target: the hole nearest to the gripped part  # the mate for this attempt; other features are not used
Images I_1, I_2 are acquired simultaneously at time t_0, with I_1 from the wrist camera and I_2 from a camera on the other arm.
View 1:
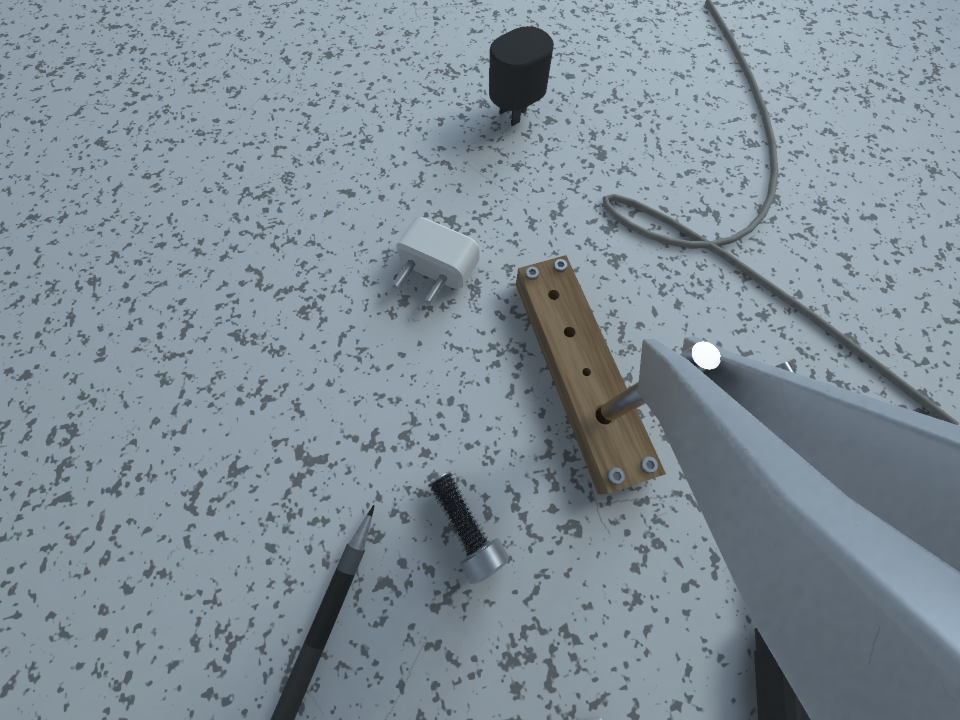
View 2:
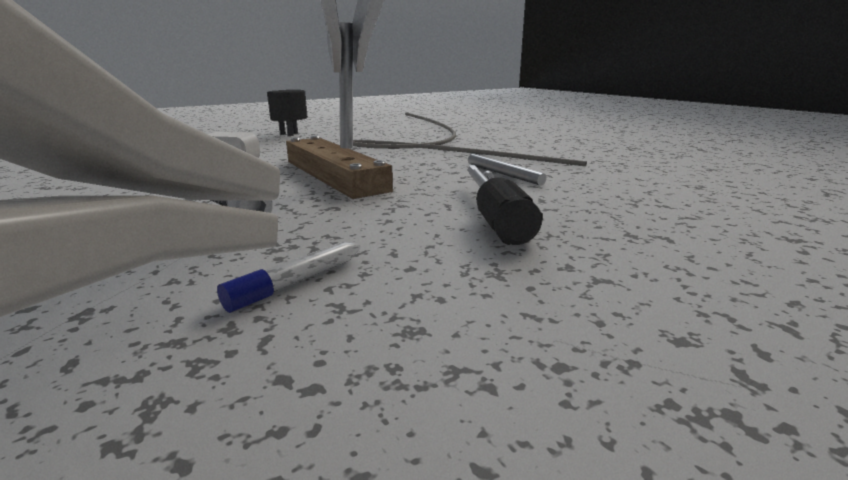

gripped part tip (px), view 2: [346, 147]
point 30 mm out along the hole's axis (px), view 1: [628, 397]
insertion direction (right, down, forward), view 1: [0.00, 0.34, 0.94]

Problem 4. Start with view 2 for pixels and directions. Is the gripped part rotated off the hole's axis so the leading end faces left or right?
left

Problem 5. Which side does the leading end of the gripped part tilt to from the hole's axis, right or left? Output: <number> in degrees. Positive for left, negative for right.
3.6
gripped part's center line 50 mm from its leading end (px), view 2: [345, 58]
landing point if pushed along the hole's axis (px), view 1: [605, 414]
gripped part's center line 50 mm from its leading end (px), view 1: [670, 376]
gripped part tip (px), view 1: [609, 411]
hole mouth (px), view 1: [604, 415]
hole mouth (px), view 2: [347, 158]
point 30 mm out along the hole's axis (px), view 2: [343, 107]
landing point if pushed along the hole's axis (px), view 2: [347, 158]
